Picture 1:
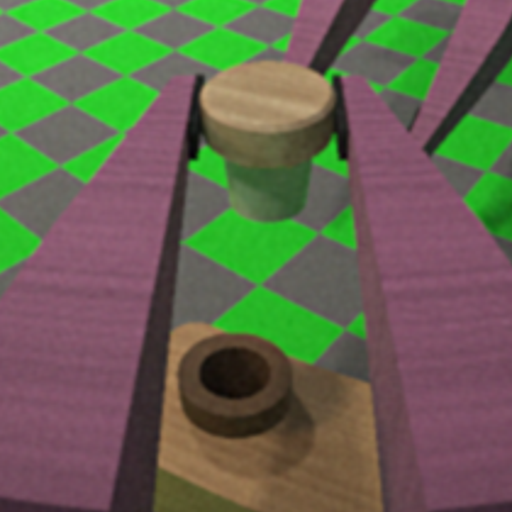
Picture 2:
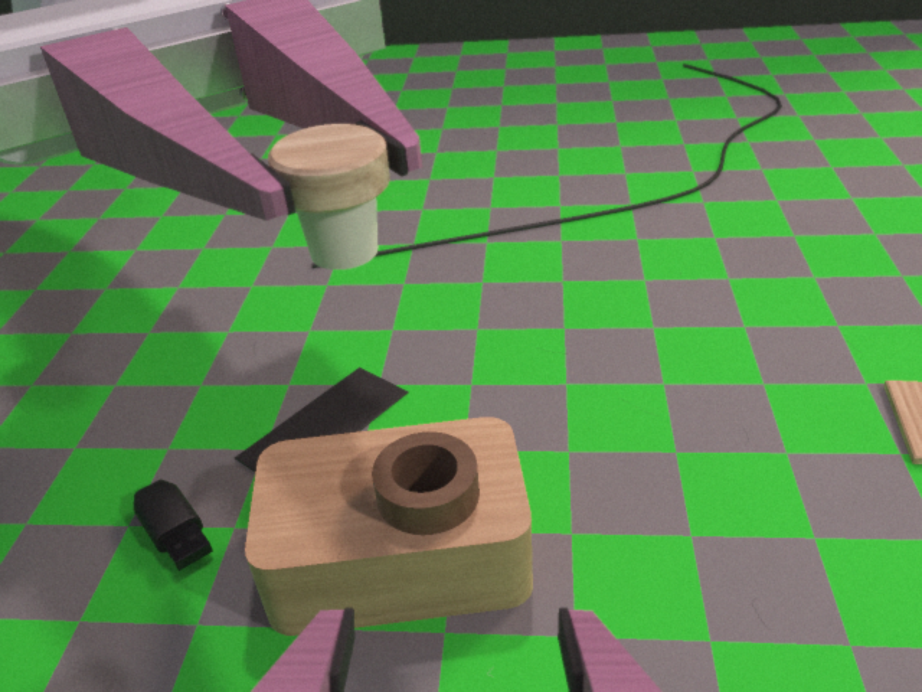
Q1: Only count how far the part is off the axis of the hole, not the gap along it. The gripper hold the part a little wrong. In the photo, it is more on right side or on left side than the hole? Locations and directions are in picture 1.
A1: Right side

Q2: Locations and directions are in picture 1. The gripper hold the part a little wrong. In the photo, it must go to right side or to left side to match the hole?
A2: Left side

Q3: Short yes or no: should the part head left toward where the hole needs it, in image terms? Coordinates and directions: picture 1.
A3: Yes

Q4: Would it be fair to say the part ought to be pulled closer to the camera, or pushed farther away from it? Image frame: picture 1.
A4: pushed
